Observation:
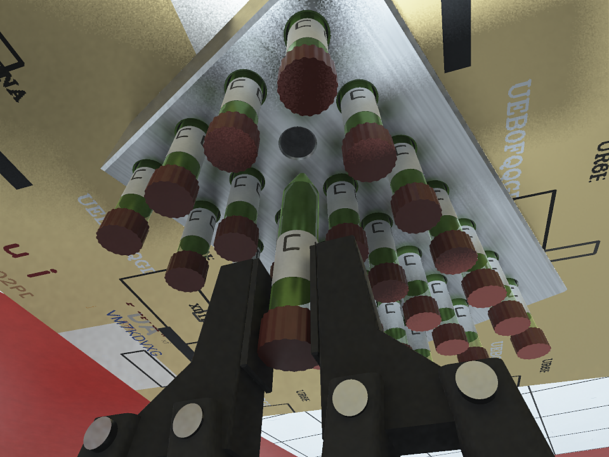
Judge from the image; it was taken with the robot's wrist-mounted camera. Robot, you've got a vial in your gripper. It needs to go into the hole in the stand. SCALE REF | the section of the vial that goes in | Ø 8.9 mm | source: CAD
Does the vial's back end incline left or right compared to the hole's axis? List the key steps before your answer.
Tip at (302,176)
50 mm back along its center line: (290,353)
If it were straight, that would be at (300,353)
The difference has a component of 10.3 px left
At about 5.96 px/mm, that's 10.3 / 5.96 = 1.7 mm
Its back end leans asin(1.7 / 50) = 2° that way, so its tip points right
Final answer: left

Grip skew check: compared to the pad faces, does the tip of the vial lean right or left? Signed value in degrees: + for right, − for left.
2
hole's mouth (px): (297,143)
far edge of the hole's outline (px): (297,158)
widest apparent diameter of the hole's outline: 35 px
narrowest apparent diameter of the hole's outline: 30 px
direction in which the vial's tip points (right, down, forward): [0.04, -0.69, 0.72]
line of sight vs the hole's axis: 32 deg
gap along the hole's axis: 14.2 mm
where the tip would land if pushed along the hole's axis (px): (302,146)
